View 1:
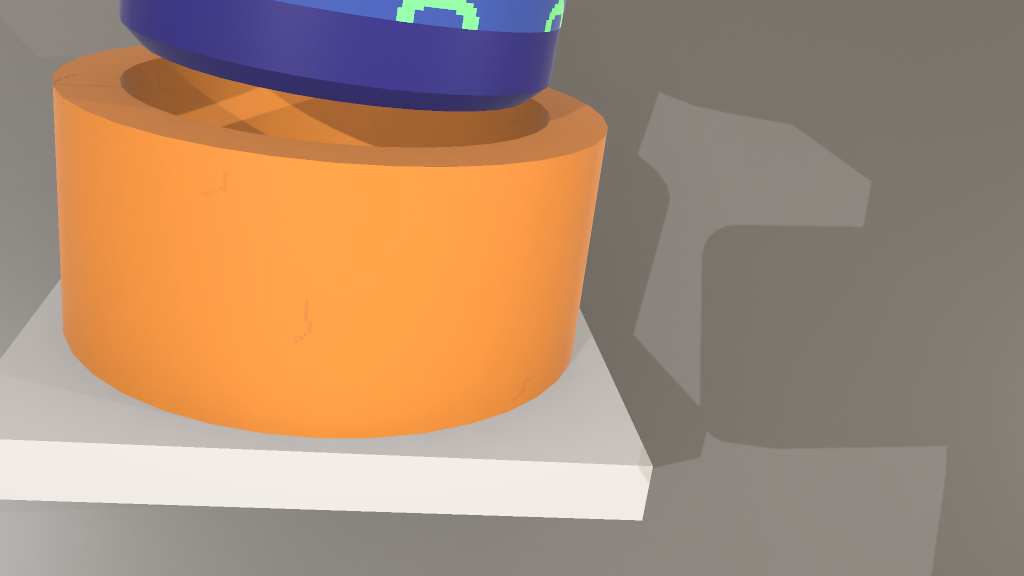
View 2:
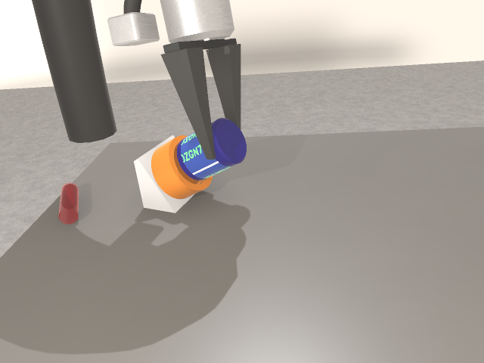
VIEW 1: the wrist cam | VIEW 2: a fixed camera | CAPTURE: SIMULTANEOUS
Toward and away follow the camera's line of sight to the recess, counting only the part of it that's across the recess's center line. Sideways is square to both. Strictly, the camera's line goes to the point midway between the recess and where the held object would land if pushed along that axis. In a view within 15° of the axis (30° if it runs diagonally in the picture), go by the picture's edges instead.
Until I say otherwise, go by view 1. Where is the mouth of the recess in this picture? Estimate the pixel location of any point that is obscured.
(342, 91)
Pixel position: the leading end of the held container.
(341, 63)
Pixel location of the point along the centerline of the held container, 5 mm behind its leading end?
(346, 15)
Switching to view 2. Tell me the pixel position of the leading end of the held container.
(193, 159)
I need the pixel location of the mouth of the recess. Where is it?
(191, 162)
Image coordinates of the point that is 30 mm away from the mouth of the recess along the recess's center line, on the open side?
(213, 150)
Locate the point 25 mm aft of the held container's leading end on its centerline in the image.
(210, 150)
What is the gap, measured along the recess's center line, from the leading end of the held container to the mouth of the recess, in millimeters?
3.3
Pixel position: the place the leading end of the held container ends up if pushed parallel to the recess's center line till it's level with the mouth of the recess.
(190, 160)
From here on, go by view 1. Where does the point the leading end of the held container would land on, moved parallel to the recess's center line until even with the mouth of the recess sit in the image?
(339, 94)
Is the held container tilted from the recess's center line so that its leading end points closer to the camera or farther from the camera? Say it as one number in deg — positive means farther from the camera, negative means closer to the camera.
-1
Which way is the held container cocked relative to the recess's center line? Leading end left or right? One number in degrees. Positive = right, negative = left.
-3
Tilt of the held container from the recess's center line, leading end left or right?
left
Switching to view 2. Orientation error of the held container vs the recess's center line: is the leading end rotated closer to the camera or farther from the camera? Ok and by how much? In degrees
3° farther
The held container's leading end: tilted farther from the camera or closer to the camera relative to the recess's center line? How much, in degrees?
3° farther
